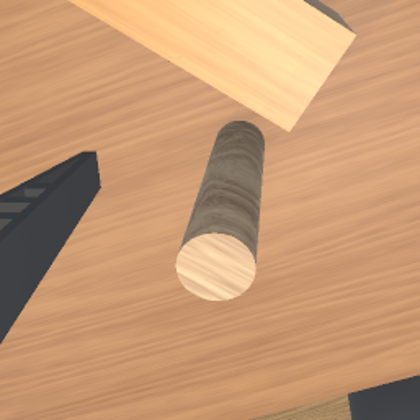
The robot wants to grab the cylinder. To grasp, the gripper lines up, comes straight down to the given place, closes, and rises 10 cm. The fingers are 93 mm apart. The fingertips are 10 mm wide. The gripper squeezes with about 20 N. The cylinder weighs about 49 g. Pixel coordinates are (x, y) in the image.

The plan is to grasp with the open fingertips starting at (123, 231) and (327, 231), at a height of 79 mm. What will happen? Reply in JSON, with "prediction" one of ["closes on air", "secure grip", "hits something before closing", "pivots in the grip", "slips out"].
{"prediction": "secure grip"}
